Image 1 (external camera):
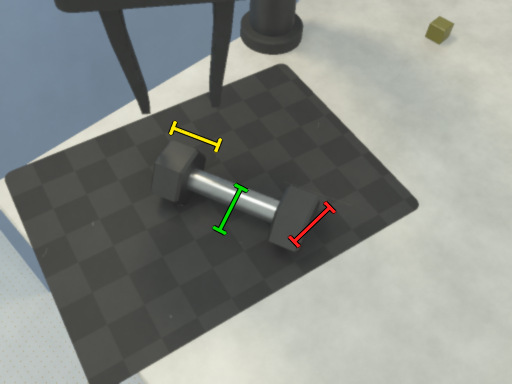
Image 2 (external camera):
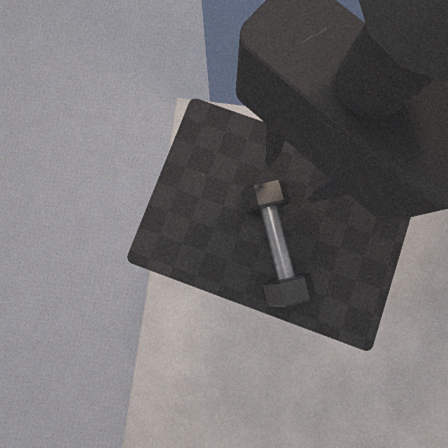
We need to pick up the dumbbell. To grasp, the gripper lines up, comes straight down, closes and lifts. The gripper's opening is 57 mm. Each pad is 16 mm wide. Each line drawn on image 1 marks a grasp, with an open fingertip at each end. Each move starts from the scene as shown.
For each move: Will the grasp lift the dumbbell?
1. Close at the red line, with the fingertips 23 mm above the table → No.
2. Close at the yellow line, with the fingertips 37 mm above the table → No.
